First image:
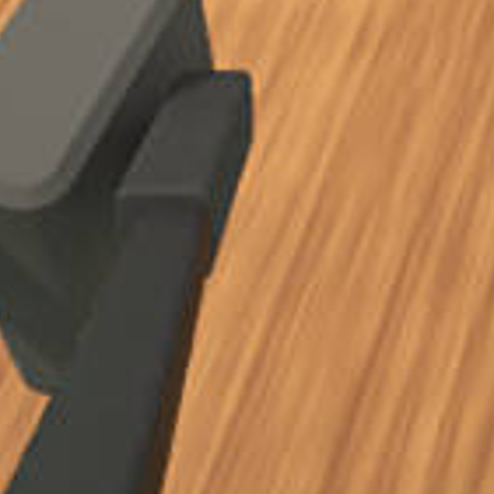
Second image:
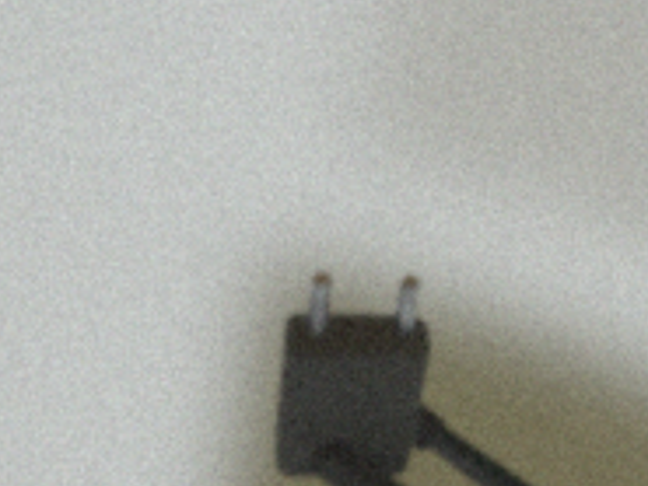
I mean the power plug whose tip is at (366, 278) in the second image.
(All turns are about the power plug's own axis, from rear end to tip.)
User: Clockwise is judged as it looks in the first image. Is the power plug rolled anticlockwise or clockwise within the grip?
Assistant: Clockwise

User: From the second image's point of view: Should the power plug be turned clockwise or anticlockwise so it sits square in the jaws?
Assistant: Clockwise

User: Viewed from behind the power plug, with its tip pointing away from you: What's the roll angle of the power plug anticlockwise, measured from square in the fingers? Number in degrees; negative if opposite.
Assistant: -18.1

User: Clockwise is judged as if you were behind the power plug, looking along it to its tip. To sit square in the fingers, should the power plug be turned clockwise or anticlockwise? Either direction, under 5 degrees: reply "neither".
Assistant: Anticlockwise
